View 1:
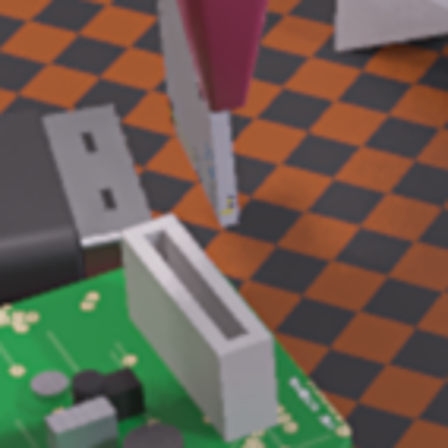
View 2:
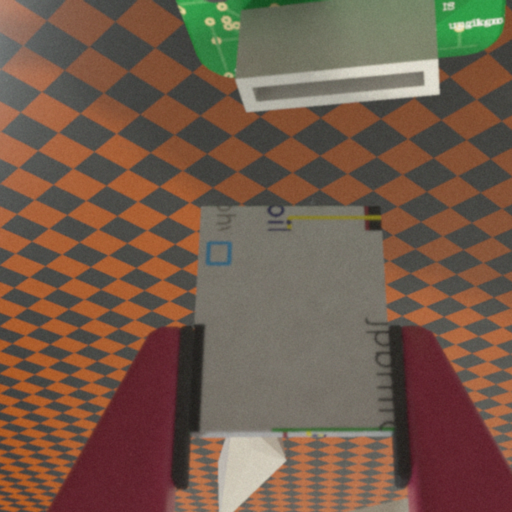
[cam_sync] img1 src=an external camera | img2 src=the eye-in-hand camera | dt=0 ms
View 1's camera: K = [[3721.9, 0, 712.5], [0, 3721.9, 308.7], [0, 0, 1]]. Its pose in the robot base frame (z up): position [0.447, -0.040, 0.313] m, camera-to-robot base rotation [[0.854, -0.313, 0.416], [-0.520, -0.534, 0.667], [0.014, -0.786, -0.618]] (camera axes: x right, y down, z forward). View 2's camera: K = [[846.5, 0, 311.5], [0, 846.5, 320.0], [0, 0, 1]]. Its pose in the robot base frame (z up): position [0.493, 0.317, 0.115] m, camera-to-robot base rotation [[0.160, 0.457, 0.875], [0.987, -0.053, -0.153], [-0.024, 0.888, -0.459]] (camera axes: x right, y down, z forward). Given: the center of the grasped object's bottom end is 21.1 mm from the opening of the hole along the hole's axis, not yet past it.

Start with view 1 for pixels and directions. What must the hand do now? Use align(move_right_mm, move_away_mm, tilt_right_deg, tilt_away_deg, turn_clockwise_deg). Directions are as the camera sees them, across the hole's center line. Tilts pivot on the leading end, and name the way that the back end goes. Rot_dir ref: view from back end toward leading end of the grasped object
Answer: align(-2.3, 5.7, 1, -2, -10)
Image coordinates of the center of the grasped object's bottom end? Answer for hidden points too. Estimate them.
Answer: [204, 171]
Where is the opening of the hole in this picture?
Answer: [194, 283]
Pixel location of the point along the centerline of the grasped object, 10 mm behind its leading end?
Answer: [197, 101]
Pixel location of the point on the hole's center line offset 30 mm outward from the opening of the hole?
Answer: [176, 85]
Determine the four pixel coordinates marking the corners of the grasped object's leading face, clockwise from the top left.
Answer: [170, 122], [187, 118], [239, 223], [221, 227]
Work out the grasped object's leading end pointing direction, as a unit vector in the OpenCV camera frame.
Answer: [0.01, 0.81, 0.59]
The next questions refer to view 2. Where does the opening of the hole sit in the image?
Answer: [337, 86]
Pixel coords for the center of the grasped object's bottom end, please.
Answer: [290, 209]
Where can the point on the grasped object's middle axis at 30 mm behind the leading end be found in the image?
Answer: [291, 418]
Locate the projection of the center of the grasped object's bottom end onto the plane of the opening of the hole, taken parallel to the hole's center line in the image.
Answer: [296, 90]
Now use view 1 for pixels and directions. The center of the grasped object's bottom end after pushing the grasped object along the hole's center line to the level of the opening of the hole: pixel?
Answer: [216, 310]
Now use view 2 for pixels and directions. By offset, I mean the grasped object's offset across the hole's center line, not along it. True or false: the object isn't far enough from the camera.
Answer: False
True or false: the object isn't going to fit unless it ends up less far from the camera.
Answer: True
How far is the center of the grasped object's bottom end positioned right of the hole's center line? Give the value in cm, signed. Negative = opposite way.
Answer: -0.61
